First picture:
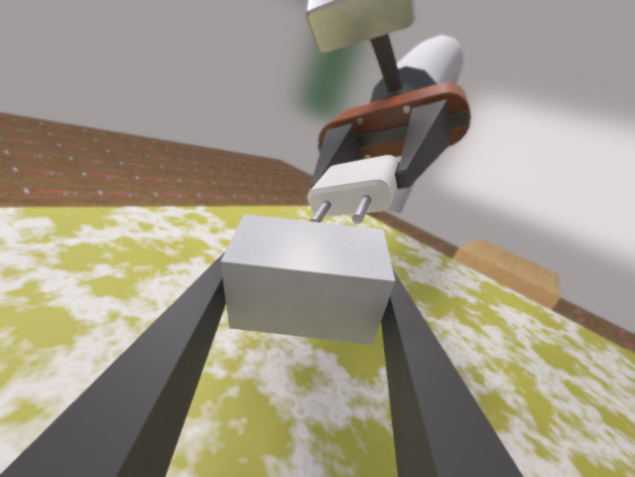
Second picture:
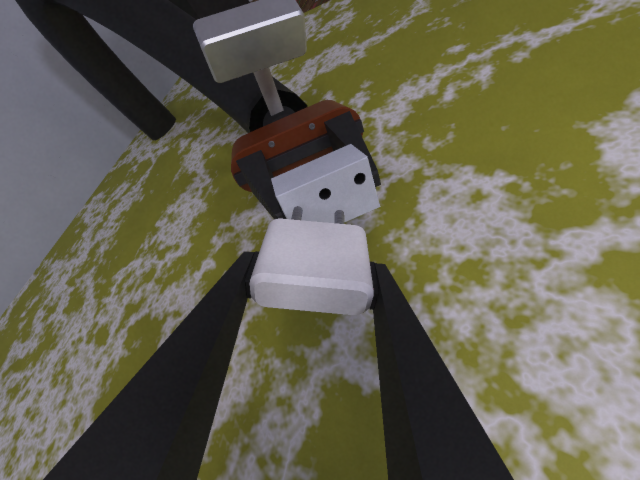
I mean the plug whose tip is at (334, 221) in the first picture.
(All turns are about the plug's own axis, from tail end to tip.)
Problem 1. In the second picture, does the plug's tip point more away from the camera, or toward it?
away
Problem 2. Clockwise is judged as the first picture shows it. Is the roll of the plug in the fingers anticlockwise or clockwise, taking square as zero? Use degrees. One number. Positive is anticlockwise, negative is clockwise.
0
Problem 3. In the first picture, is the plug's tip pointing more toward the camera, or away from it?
toward
